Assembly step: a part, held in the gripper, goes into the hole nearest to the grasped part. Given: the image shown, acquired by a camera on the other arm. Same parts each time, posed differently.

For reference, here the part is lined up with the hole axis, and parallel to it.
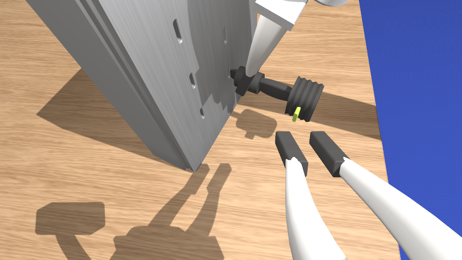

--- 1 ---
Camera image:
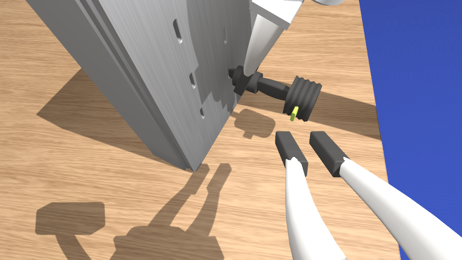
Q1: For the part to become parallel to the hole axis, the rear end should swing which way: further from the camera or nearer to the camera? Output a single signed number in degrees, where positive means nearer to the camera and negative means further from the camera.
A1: 0
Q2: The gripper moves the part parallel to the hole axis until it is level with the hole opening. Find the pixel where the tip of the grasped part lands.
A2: [228, 72]
